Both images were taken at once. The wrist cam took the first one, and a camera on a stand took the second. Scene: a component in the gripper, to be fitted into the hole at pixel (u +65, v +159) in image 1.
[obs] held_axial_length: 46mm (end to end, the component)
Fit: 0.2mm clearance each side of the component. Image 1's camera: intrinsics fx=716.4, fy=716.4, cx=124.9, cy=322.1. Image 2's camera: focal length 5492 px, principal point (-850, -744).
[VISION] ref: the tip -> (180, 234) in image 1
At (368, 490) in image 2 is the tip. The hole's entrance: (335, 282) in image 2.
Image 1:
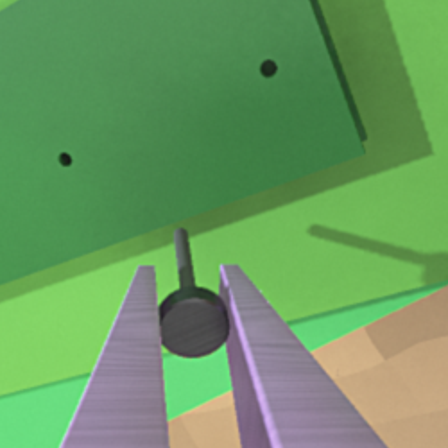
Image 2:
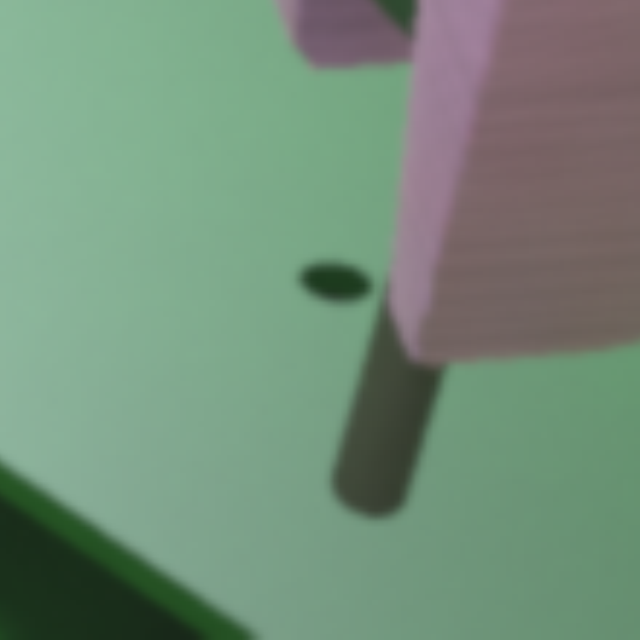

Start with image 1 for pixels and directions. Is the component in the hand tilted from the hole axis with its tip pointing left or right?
Left

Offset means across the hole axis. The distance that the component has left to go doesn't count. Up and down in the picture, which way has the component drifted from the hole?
Down

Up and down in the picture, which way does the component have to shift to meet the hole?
Up
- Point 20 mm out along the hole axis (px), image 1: (36, 185)
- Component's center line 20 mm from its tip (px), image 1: (185, 270)
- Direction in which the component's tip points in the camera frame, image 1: [0.00, -0.56, 0.83]
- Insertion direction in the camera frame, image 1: [0.31, -0.52, 0.79]
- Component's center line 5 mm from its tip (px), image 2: (385, 430)
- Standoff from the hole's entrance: 12.5 mm
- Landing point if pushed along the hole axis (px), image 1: (191, 215)
